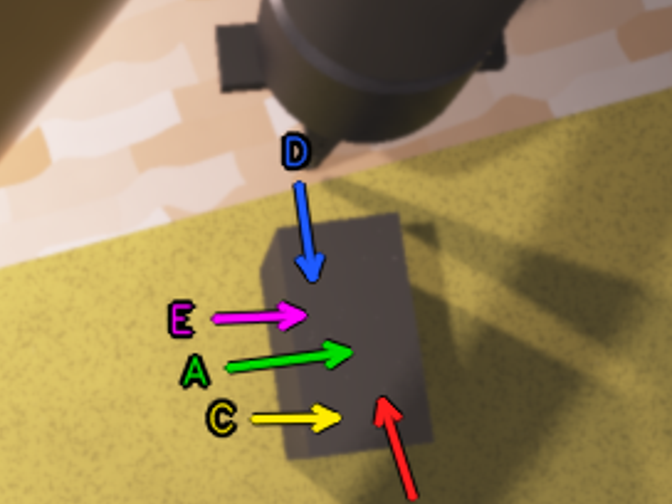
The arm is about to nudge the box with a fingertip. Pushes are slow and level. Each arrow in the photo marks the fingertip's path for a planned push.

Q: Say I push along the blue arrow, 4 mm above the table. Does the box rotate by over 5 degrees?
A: No
